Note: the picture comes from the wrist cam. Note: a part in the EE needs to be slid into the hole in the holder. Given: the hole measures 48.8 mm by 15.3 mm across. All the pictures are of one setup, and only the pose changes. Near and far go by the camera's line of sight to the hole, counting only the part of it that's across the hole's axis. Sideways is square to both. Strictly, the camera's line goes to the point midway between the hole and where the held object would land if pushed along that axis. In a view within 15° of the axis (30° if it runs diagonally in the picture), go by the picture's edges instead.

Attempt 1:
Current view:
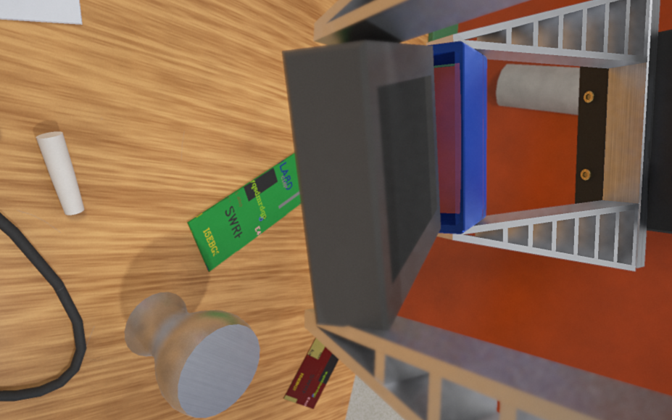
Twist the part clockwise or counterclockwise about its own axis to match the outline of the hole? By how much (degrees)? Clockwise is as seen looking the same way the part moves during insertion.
0°

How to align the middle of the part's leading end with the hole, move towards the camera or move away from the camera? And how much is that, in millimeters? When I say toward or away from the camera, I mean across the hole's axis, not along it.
0.2 mm away

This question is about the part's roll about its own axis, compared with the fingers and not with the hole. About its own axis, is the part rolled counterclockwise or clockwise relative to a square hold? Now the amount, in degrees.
2° counterclockwise

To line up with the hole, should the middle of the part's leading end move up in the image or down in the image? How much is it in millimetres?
0.0 mm

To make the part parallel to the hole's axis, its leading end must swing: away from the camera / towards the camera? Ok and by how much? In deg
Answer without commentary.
7° towards

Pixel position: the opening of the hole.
(429, 141)

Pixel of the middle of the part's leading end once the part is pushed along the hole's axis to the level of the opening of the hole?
(429, 141)

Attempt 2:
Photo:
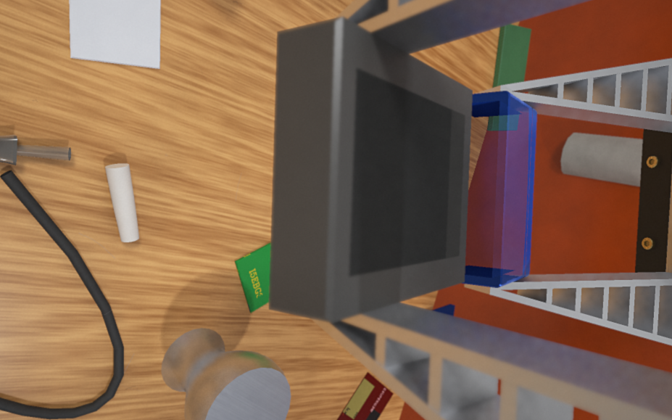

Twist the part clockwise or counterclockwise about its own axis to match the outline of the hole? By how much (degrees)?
0°

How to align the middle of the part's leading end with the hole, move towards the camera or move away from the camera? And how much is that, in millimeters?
0.0 mm

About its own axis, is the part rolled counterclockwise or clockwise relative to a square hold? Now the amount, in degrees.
0°

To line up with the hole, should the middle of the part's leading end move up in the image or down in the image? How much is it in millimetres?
0.0 mm

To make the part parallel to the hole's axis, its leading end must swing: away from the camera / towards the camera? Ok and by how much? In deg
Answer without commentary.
0°

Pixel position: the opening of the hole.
(469, 189)

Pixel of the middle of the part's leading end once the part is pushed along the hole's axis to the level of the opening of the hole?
(469, 189)

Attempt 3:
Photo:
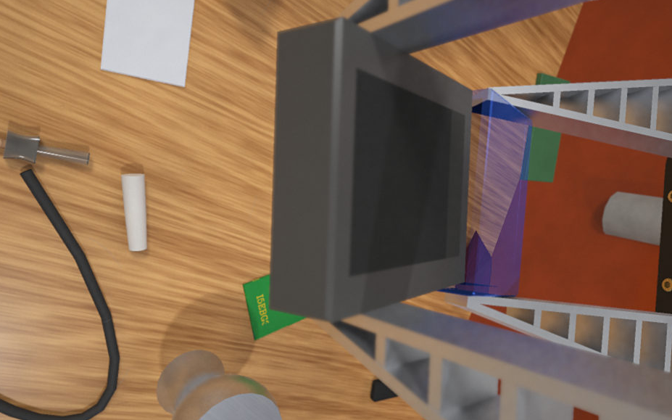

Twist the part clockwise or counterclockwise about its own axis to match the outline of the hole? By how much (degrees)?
0°

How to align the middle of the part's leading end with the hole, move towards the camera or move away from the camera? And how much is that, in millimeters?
2.3 mm away

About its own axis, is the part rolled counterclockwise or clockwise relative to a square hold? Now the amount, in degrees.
0°

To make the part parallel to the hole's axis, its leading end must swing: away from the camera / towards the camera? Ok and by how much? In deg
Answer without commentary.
8° towards

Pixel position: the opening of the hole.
(447, 190)

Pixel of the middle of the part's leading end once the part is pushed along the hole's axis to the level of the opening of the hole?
(455, 190)

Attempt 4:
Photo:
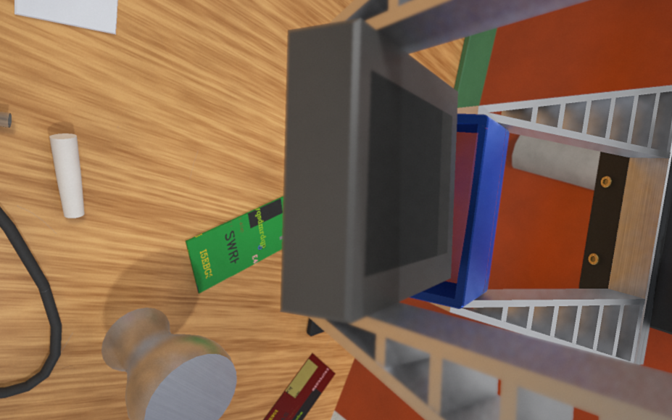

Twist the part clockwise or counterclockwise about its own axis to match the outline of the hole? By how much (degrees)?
5° clockwise

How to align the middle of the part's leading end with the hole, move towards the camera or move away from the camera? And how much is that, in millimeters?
0.9 mm away

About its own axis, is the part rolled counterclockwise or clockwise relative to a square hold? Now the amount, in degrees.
0°

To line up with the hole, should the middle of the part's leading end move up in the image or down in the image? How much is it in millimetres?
6.3 mm down

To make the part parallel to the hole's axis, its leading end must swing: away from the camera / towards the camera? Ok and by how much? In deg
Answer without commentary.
1° towards

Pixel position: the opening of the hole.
(439, 209)

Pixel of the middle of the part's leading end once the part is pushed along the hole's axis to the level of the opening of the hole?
(443, 186)

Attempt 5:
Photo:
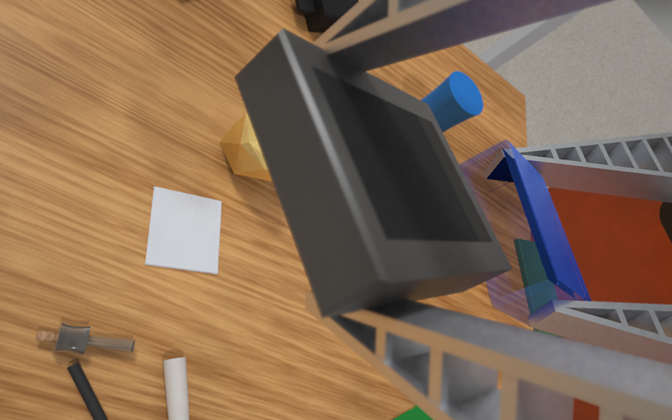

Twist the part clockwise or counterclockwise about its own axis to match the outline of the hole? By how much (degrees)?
4° clockwise

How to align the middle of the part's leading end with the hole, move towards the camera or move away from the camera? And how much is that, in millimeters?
8.8 mm away

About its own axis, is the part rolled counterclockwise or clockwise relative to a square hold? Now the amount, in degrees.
31° counterclockwise

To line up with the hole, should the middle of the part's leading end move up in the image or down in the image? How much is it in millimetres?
4.2 mm up

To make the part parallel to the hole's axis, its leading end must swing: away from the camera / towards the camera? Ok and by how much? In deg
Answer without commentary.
18° towards

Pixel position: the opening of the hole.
(499, 217)

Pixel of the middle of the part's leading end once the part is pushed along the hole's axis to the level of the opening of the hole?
(510, 243)

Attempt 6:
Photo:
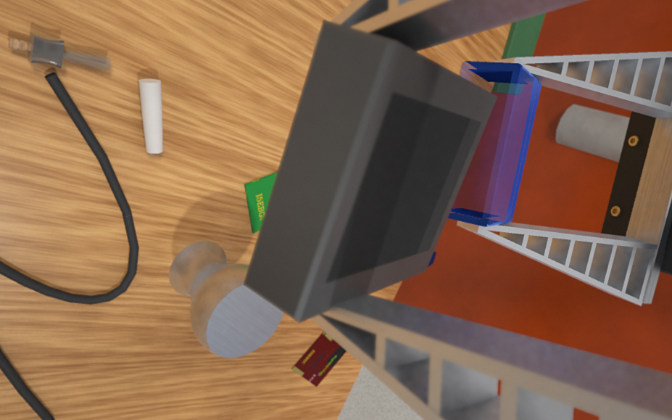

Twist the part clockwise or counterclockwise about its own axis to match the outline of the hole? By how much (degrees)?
12° counterclockwise

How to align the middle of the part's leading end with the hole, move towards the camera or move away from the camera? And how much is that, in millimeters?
8.2 mm away

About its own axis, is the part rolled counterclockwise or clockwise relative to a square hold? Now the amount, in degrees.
22° clockwise

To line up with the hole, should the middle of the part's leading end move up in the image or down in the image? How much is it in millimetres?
12.0 mm up

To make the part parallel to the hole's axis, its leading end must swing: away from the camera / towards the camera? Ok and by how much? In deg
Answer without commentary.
2° towards

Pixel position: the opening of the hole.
(474, 143)

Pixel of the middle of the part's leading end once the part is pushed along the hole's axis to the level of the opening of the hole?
(490, 182)

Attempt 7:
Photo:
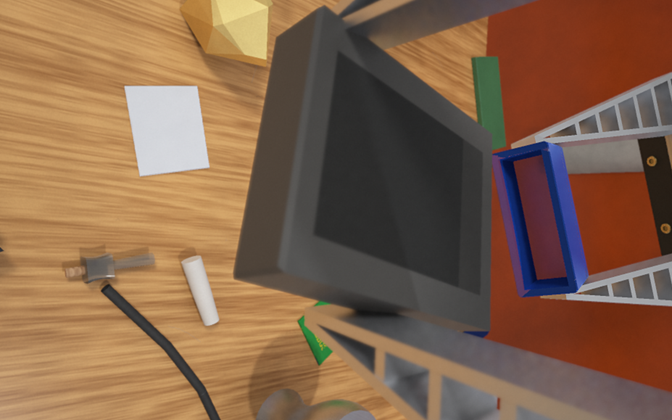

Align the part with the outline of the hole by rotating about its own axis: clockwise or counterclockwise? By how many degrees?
2° counterclockwise

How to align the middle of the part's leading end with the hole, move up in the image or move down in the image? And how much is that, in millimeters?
2.6 mm down

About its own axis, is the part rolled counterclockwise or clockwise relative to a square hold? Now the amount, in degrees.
12° counterclockwise

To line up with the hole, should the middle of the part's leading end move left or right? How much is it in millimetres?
0.2 mm left

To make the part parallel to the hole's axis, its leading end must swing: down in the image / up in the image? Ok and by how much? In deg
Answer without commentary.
20° up

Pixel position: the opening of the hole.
(532, 221)

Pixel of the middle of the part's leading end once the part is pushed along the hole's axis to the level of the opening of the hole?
(533, 213)

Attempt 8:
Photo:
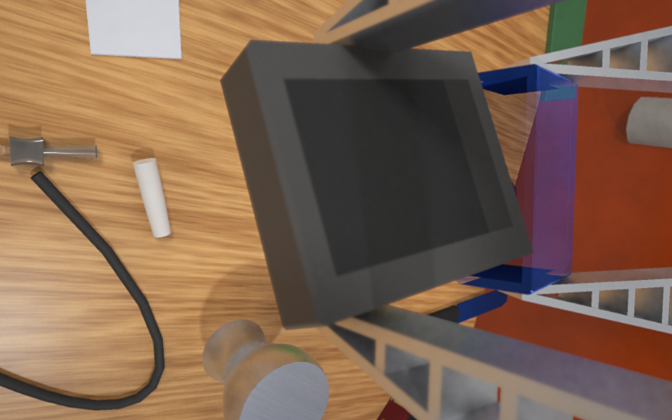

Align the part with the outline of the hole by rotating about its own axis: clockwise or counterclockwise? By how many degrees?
18° clockwise

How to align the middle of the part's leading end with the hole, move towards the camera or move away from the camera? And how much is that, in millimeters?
0.0 mm

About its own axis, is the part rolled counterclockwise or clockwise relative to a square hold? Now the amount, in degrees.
16° counterclockwise

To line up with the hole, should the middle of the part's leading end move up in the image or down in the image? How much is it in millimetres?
5.1 mm down

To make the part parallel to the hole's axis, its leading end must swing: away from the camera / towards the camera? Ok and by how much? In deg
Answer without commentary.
12° away

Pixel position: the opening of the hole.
(493, 181)

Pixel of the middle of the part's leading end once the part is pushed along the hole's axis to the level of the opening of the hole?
(494, 160)
